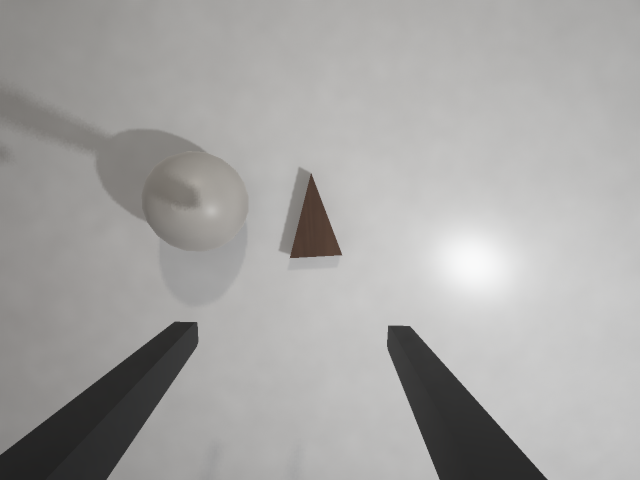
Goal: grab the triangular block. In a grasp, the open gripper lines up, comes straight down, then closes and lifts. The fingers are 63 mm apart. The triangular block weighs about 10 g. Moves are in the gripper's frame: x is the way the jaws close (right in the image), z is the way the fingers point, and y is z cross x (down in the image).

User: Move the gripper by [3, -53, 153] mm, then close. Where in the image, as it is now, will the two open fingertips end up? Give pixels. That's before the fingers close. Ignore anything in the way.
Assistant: [271, 177] and [351, 179]

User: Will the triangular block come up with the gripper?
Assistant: Yes.
